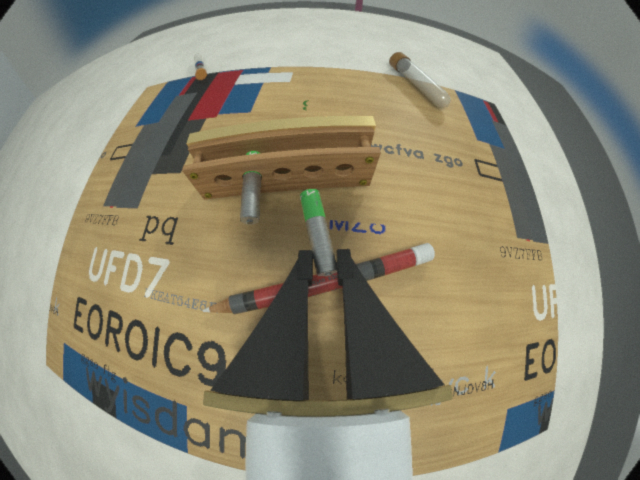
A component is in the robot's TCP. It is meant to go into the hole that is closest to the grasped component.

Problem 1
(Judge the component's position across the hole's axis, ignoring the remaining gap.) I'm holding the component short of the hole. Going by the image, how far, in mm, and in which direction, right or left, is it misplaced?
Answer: 3 mm, left

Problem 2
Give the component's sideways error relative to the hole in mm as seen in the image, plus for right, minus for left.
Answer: -3 mm

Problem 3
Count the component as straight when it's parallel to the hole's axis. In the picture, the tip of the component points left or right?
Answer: left

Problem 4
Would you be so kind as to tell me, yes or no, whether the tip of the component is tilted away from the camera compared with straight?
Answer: No

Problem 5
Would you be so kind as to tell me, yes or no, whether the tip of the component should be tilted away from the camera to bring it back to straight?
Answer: Yes
